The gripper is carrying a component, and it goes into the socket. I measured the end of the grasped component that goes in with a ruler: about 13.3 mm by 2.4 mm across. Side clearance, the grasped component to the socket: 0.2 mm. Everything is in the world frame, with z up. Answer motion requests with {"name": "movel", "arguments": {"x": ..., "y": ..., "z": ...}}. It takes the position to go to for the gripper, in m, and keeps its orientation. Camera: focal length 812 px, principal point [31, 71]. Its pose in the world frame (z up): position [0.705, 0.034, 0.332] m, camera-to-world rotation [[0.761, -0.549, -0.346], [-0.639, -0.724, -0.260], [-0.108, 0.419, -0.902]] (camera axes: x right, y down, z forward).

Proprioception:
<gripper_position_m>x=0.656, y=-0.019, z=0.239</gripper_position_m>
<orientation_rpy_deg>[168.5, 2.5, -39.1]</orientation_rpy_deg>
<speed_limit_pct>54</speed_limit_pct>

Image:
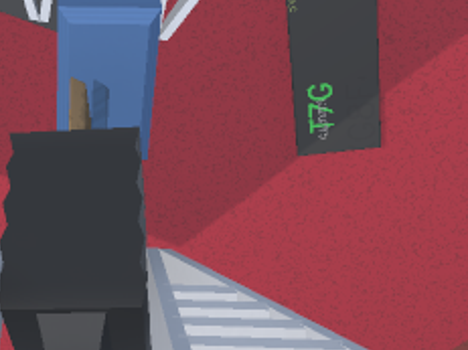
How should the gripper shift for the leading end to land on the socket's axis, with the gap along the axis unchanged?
{"name": "movel", "arguments": {"x": 0.655, "y": -0.025, "z": 0.238}}

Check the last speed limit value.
54%
